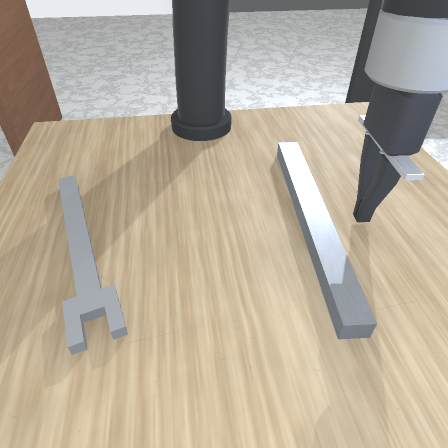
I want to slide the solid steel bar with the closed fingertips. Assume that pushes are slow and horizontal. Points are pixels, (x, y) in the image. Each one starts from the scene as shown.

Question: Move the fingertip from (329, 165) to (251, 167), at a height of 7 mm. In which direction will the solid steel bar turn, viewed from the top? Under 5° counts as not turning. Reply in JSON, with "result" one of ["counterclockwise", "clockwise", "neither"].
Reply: {"result": "counterclockwise"}

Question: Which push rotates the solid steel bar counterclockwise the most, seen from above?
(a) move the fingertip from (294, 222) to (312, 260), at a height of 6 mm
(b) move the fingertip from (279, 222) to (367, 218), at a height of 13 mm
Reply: (b)

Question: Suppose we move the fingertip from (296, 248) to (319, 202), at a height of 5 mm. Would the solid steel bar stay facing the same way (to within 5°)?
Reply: Yes.

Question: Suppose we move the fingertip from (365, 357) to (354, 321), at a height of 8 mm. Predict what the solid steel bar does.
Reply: It slides along with almost no turn.

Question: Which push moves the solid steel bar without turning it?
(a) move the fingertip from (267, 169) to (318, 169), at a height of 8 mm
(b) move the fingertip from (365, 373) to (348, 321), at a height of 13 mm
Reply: (b)
